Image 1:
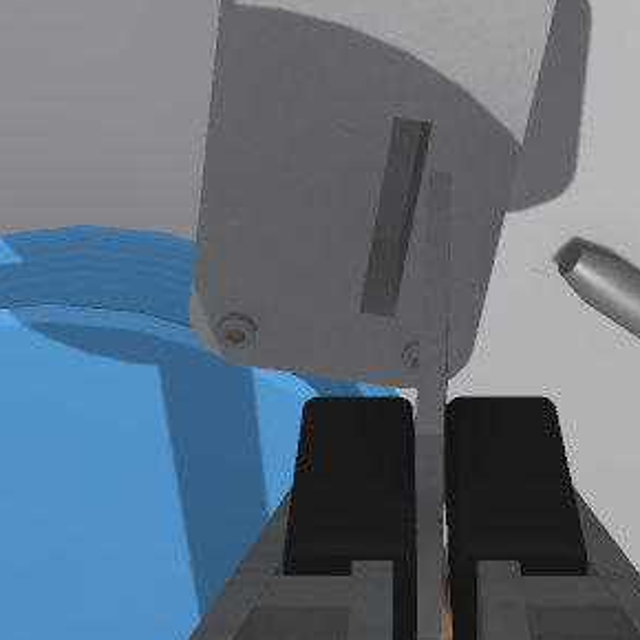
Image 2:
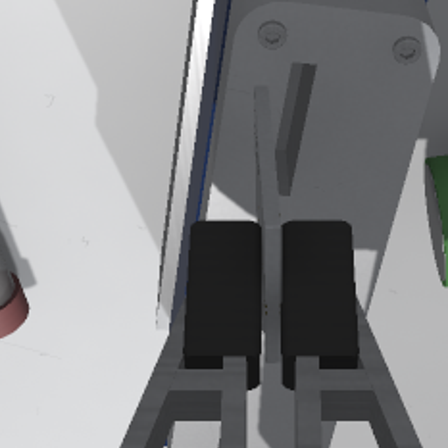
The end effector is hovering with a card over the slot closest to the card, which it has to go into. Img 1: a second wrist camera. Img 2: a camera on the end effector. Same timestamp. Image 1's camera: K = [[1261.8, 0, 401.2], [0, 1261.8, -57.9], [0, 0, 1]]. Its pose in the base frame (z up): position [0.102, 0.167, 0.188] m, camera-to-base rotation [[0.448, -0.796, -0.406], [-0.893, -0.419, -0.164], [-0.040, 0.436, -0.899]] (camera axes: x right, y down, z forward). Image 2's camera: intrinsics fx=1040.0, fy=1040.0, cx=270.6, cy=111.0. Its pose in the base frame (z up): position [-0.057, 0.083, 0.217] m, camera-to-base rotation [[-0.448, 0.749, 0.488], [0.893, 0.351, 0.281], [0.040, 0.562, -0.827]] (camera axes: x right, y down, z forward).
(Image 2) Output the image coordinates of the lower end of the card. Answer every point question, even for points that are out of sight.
[261, 151]
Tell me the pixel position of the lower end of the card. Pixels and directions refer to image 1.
[439, 268]
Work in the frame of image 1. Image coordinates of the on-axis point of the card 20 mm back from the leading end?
[432, 424]
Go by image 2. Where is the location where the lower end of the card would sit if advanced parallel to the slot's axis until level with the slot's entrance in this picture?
[260, 128]
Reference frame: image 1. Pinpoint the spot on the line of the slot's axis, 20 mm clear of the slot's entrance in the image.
[384, 362]
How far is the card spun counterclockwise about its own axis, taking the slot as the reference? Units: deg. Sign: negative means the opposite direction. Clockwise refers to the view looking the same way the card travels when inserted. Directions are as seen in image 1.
9
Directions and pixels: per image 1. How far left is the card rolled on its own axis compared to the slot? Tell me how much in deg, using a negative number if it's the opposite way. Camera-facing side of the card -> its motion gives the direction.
9
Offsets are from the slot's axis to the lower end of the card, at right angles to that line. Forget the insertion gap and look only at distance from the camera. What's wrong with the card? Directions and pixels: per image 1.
Too far from the camera.
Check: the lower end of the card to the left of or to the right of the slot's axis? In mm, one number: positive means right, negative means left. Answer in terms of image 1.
5
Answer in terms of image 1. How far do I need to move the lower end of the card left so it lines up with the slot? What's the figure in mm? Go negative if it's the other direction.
5
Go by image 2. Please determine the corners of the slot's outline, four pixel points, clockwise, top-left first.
[291, 62], [317, 64], [289, 196], [266, 194]
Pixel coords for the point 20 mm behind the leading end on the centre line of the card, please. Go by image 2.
[268, 237]
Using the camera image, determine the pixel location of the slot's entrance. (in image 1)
[394, 221]
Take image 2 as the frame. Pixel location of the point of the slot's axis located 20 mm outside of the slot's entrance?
[298, 213]
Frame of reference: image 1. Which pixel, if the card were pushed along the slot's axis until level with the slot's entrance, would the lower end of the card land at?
[439, 229]
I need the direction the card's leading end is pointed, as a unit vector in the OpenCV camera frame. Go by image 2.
[-0.05, -0.56, 0.83]
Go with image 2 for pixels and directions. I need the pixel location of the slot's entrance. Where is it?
[290, 132]
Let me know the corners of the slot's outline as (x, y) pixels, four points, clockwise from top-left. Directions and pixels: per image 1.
[394, 116], [432, 122], [394, 317], [359, 312]
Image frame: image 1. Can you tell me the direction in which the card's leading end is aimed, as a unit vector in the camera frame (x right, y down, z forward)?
[0.05, -0.44, 0.90]
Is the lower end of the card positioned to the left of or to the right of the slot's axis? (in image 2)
left
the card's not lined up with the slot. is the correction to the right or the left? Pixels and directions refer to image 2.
to the right
